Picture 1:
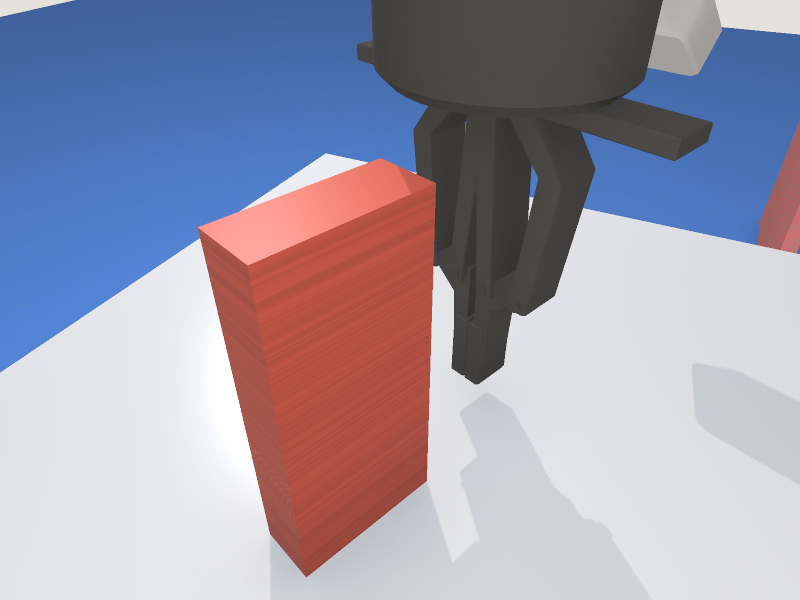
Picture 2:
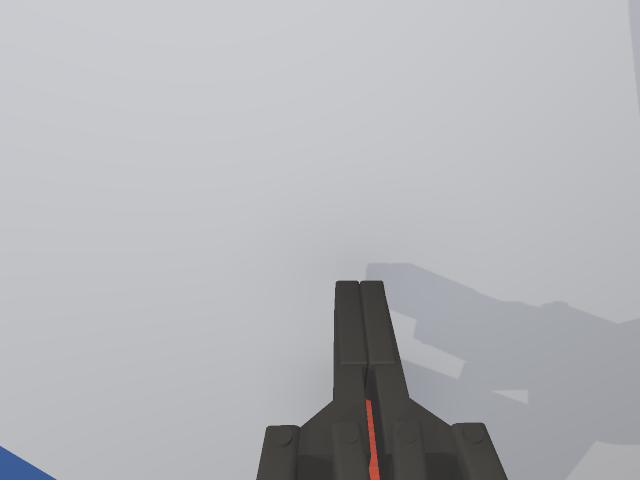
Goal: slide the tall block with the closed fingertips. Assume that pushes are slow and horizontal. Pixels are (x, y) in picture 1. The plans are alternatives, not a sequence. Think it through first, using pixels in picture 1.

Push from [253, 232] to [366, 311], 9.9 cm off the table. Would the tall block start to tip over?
Center of mass: [340, 385]
The push is 9.9 cm up, and the edge of the base is 1.1 cm past the center of mass.
Tipping takes table friction over about 0.1, and most tables have more.
Answer: Yes

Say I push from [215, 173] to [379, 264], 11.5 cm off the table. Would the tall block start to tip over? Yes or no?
Center of mass: [340, 385]
The push is 11.5 cm up, and the edge of the base is 1.1 cm past the center of mass.
Tipping takes table friction over about 0.1, and most tables have more.
Answer: Yes
